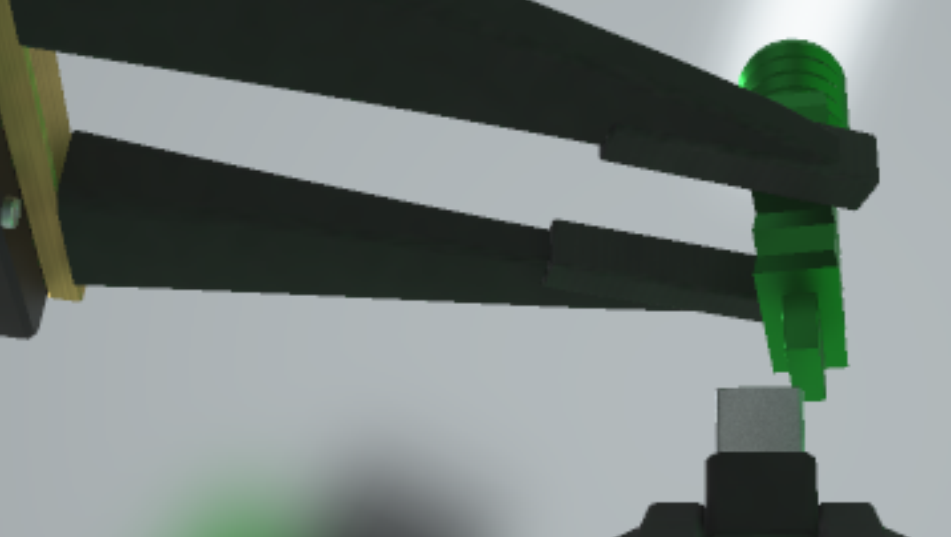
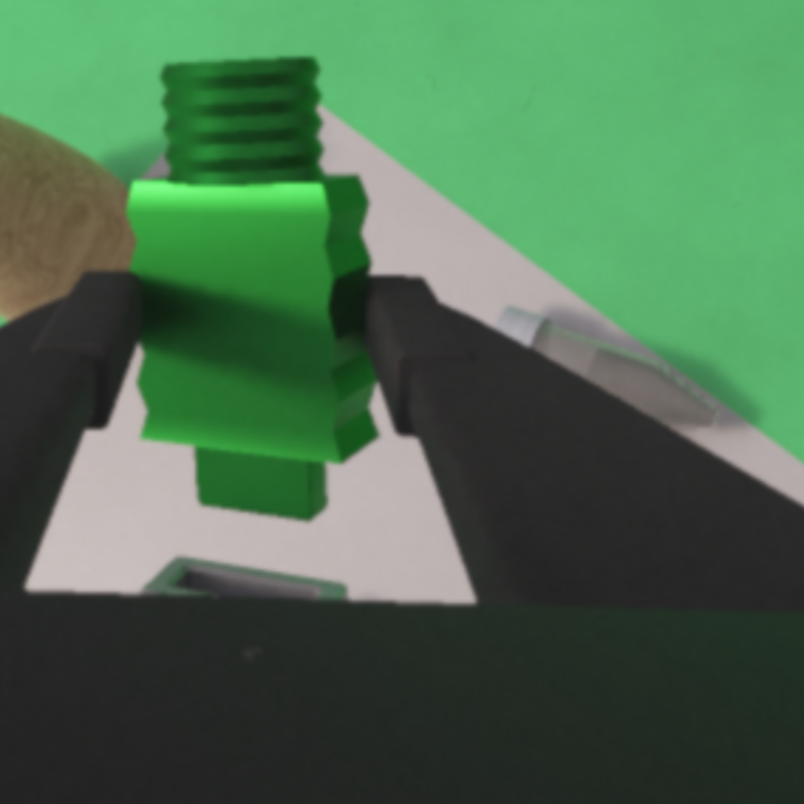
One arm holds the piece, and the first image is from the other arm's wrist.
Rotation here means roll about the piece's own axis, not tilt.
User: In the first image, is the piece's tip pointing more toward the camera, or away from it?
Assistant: Toward

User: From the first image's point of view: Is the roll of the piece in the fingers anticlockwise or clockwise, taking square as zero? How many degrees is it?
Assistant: 28 degrees anticlockwise

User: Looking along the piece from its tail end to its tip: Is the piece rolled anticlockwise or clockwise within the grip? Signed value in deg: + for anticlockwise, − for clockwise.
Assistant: -28

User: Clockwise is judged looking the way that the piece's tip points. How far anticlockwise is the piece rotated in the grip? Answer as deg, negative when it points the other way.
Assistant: -28

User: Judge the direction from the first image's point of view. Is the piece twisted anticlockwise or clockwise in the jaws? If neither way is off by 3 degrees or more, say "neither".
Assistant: Anticlockwise
